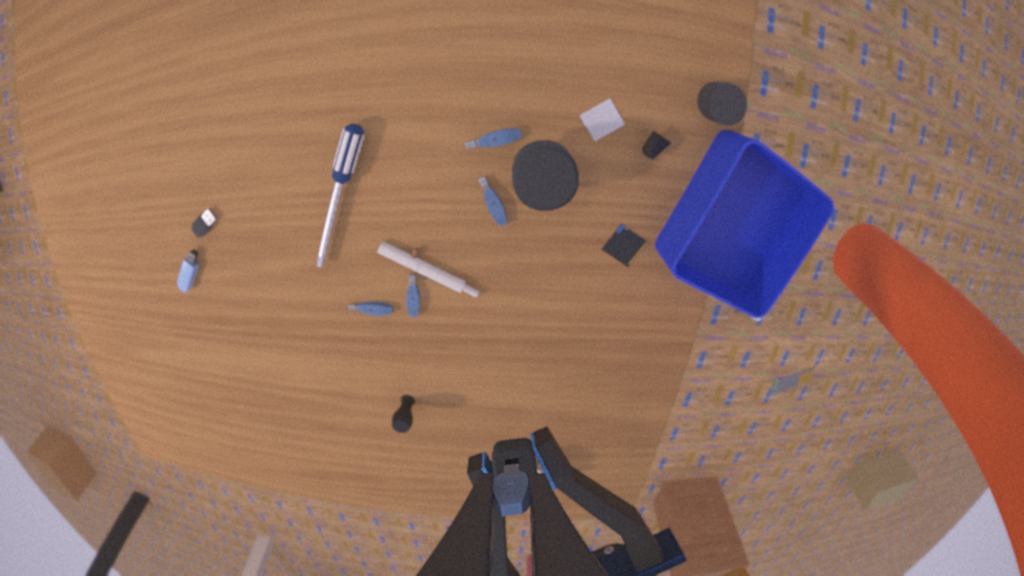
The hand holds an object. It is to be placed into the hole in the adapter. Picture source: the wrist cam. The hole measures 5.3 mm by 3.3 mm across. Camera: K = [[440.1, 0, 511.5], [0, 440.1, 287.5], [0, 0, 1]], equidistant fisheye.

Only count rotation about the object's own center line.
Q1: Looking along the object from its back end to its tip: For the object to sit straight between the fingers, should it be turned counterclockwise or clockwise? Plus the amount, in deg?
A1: 7° clockwise

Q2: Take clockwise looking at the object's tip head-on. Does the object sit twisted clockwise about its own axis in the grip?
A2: yes

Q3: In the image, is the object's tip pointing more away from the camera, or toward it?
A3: away
